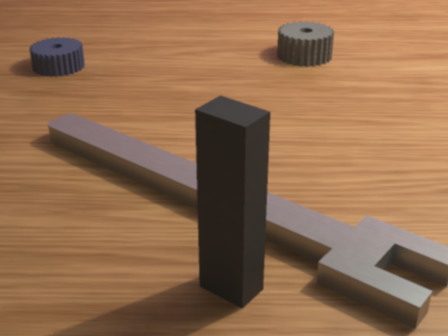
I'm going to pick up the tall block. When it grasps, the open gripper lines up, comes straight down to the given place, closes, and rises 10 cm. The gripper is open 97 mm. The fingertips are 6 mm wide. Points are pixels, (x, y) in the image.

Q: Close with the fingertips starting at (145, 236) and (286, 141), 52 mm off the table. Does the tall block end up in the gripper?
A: Yes.
